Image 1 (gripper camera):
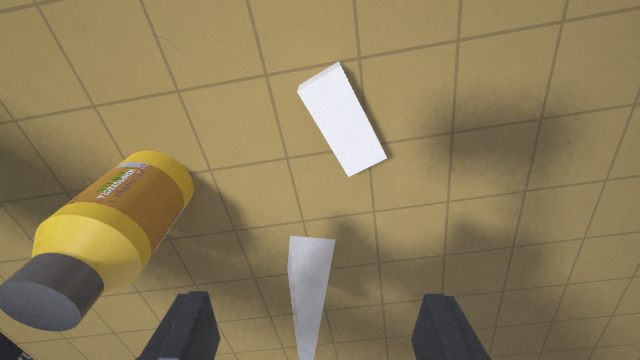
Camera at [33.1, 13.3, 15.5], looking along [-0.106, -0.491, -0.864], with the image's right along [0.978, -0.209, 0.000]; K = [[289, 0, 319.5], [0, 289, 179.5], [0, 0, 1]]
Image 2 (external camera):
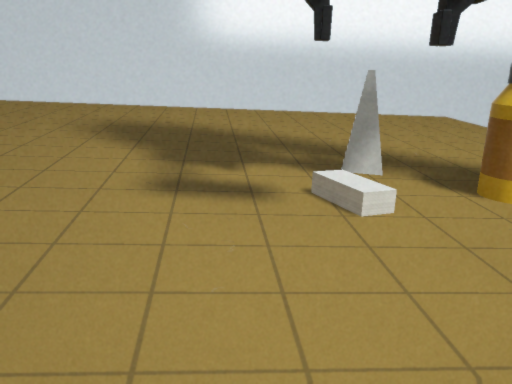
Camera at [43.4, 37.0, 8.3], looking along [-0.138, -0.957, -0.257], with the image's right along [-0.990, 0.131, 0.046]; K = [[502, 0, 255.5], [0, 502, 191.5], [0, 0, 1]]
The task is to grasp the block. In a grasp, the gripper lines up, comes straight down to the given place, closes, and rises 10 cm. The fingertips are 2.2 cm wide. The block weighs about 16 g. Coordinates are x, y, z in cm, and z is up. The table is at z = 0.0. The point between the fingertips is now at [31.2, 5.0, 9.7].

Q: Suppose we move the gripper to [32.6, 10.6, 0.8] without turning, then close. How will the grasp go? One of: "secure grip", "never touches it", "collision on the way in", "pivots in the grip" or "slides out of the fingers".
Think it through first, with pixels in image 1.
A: Open fingertips: [255, 75] and [388, 77]
Their height above the table: 0.8 cm
Way in: clear.
The fingers overlap it by 0.6 cm from their tips.
Width at the pads: 3.0 cm
Once gripped, the pads press on it about 10° from head-on.
Weight: about 16 g
Center of mass: [343, 122], 2.2 cm horizontally from the middle of where it's gripped
The pads can hold that.
Answer: secure grip

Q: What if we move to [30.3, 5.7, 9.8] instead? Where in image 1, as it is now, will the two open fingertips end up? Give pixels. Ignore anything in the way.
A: [177, 309] and [387, 311]

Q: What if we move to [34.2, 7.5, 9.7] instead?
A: [286, 245] and [526, 247]
